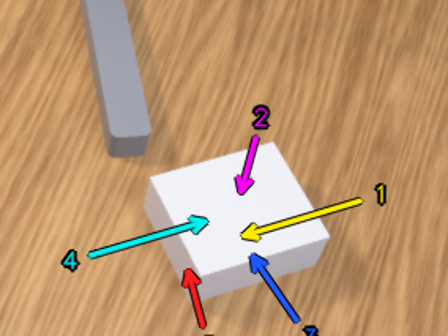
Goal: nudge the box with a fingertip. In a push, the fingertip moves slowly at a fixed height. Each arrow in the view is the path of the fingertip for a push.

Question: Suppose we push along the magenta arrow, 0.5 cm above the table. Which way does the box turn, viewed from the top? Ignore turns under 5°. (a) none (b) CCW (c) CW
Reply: c
